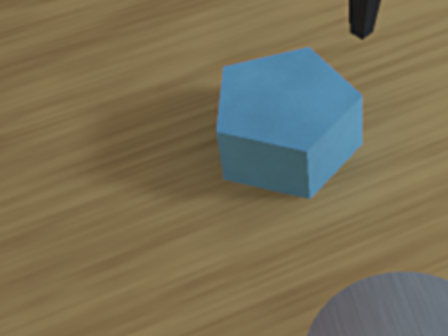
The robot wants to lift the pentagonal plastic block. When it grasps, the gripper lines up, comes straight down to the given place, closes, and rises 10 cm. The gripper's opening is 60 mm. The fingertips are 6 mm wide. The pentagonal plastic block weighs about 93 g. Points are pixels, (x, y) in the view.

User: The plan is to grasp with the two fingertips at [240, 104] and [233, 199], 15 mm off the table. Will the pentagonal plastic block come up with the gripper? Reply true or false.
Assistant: false
